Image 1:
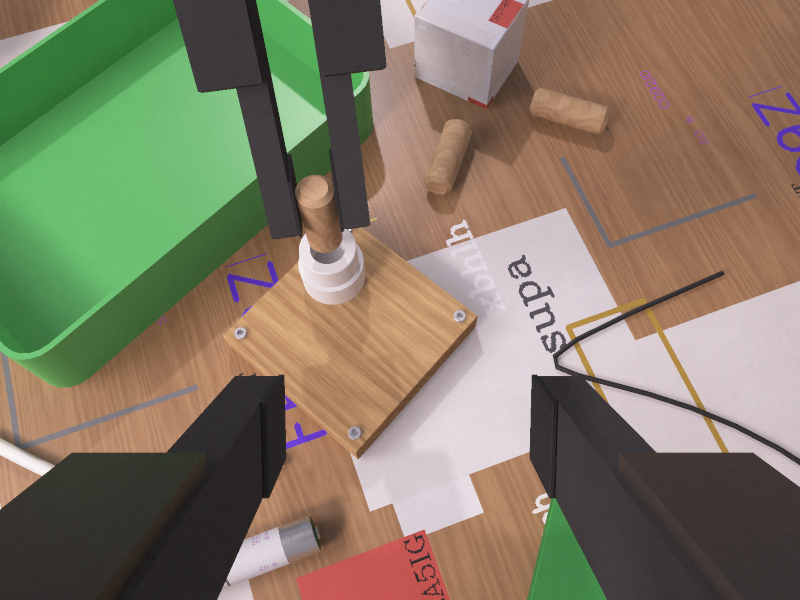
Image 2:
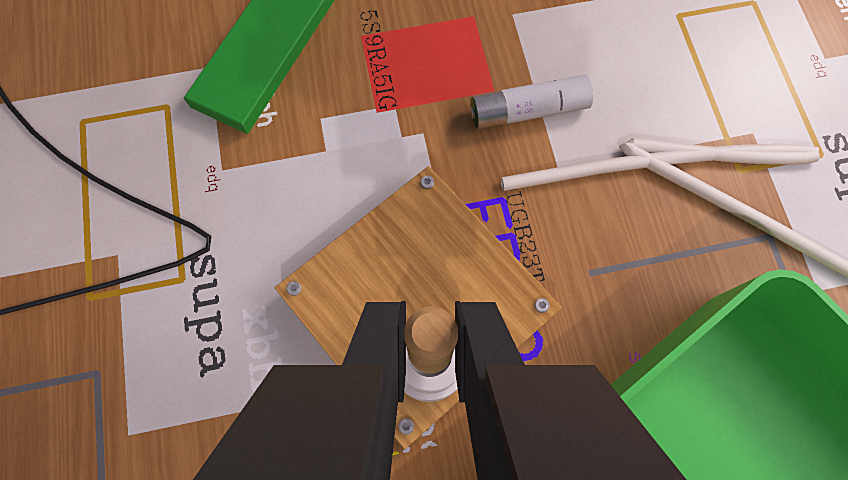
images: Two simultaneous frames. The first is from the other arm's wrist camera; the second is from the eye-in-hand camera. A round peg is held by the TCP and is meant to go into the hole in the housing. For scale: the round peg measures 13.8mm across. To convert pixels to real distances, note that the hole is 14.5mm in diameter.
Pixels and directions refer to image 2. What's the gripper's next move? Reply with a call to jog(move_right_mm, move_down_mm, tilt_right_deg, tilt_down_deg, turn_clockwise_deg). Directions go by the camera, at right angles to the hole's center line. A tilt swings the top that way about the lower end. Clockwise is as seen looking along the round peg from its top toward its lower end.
jog(0.0, 0.0, 0, 0, 0)
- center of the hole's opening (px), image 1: (327,248)
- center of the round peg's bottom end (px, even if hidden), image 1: (325,239)
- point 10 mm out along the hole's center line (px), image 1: (324,236)
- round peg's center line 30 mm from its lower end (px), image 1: (316,199)
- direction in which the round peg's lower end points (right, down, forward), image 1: [0.02, 0.40, 0.92]
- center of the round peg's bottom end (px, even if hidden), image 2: (430,351)
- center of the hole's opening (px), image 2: (429,354)
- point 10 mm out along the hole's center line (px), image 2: (430,349)
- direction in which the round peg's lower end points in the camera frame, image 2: [0.00, 0.30, 0.95]
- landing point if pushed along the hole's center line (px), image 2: (429,354)
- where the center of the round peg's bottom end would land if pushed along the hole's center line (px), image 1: (327,248)
